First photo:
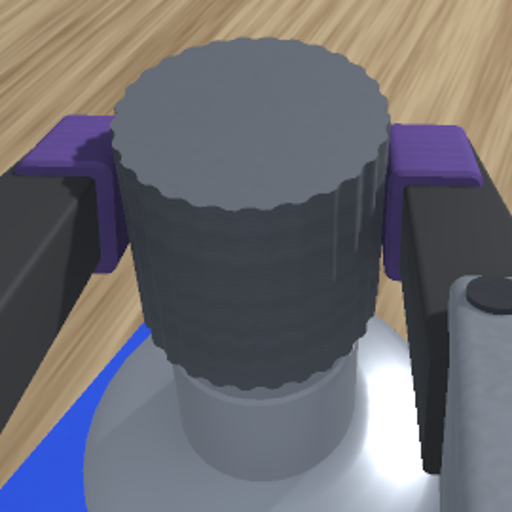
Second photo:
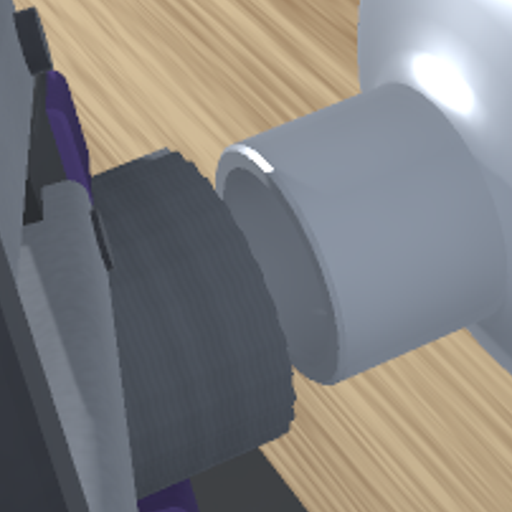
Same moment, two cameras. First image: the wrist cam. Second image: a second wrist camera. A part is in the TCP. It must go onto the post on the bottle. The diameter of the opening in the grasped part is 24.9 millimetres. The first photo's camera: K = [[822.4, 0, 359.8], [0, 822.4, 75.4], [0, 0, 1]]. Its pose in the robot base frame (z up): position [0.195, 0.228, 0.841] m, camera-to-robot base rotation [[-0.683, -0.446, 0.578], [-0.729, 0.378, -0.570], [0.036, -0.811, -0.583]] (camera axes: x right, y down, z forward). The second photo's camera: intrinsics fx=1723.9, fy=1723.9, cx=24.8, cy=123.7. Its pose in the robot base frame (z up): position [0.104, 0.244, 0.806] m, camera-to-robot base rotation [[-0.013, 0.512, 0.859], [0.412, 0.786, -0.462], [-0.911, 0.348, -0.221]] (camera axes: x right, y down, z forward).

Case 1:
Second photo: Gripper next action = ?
It's lined up and straight, so guide it straight on.
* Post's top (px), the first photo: (264, 317)
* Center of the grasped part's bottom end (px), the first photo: (261, 286)
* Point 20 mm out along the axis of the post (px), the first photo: (259, 205)
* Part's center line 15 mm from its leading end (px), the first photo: (257, 199)
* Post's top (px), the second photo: (274, 266)
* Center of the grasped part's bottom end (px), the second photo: (217, 292)
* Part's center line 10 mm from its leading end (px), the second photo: (122, 332)
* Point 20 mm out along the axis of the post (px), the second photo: (82, 346)
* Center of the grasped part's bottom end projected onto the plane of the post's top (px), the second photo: (274, 268)
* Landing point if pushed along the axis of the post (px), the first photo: (263, 317)
